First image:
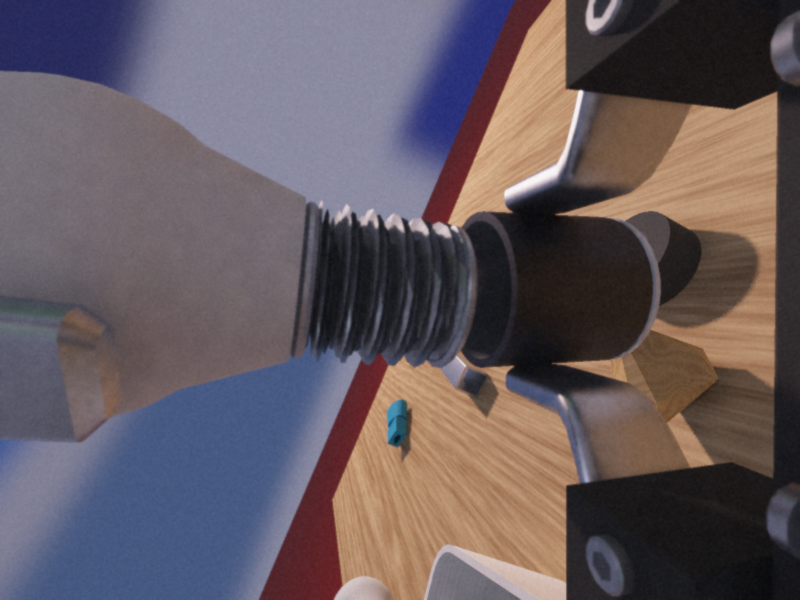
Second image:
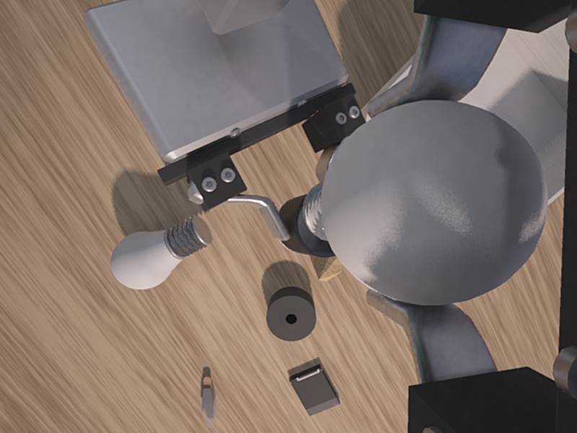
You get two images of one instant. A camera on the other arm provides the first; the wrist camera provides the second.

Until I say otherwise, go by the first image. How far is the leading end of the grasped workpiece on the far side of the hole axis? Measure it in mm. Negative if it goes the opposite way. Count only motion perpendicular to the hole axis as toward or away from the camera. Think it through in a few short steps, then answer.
The first image: leading end at (446, 296), hole at (475, 290)
The second image: leading end at (331, 210), hole at (325, 223)
Let g be the gap along the axis, d the offset away from the first image's camera, and s the offset downward in the first image
s ≈ 1.1 mm
In the first image it looks 5.1 mm out along the axis: 0.9 g + 0.43 d = 5.1
In the second image it looks -5.4 mm across the axis (down is positive): 0.89 d - 0.46 s = -5.4
Solving: g = 8.3 mm, d = -5.5 mm
Final answer: -5.5
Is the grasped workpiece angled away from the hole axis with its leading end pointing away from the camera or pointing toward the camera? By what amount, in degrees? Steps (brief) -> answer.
If it were straight, the grasped workpiece would be seen about 69° from end-on
It's seen about 67° from end-on
Its back end leans 69 - 67 = 2° toward the camera, so its leading end points away from the camera
Final answer: away, 2 degrees
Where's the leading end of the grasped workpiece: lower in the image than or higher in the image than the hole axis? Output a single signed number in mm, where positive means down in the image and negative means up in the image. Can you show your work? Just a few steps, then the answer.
Leading end at (446, 296), hole at (475, 290)
Gap along the axis ≈ 8.3 mm
Pushed straight in, it lands at (489, 295)
Its miss has a component of 5.9 px down in the image
Scale that way ≈ 5.25 px/mm
Offset = 5.9 / 5.25 = 1.1 mm
Final answer: 1.1
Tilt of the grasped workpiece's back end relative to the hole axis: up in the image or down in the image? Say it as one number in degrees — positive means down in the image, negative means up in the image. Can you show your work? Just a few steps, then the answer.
Leading end at (446, 296)
50 mm back along its center line: (125, 260)
If it were straight, that would be at (126, 299)
The difference has a component of 39.2 px up in the image
At about 6.9 px/mm, that's 39.2 / 6.9 = 5.7 mm
Its back end leans asin(5.7 / 50) = 7° that way, so its leading end points down in the image
Final answer: -7
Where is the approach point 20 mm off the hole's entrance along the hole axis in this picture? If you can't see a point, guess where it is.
(376, 290)
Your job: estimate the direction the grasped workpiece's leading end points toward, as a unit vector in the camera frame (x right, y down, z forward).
[0.96, 0.10, 0.28]
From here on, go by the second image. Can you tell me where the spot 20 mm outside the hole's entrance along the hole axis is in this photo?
(349, 222)
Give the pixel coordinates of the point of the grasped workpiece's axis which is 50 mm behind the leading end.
(405, 205)
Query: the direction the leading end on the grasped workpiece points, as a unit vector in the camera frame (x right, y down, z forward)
[-0.23, 0.01, 0.97]
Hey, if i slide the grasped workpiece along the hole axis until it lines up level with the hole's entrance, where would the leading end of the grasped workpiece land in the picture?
(322, 211)
